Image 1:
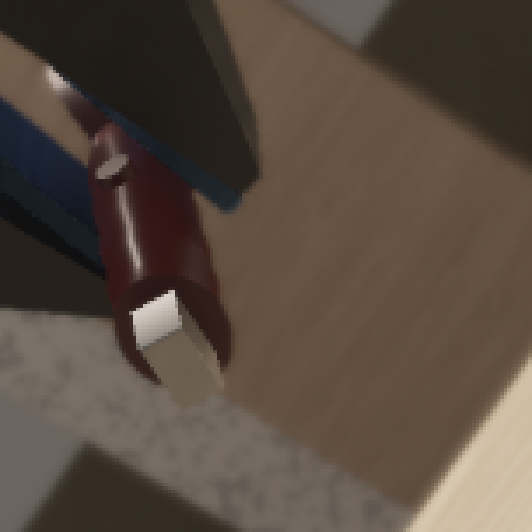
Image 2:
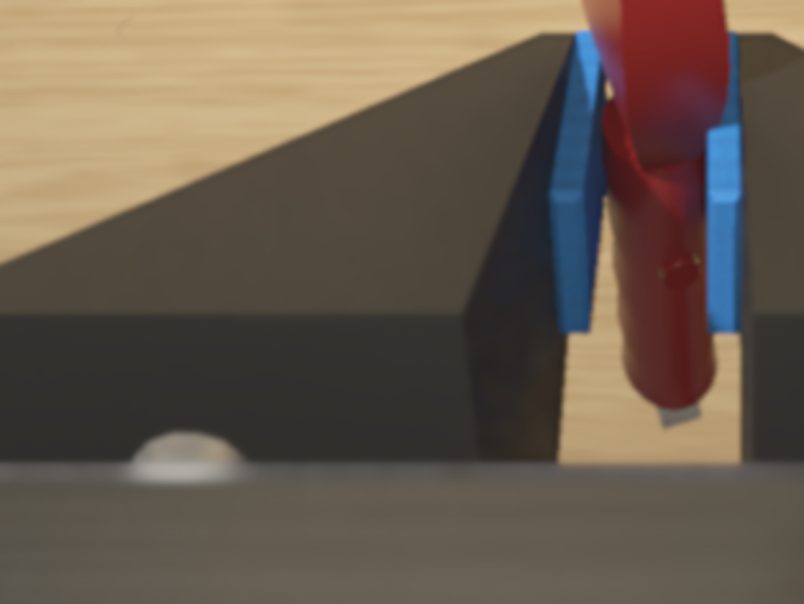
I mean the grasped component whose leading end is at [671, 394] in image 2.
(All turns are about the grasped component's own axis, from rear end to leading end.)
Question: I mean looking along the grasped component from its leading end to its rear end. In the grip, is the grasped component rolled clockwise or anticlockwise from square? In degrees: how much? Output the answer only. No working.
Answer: Clockwise, 18°
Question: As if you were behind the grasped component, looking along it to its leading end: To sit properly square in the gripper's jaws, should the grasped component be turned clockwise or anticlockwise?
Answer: Clockwise
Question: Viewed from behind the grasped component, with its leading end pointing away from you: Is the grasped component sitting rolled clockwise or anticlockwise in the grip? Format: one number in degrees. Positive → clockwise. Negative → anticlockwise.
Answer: -18
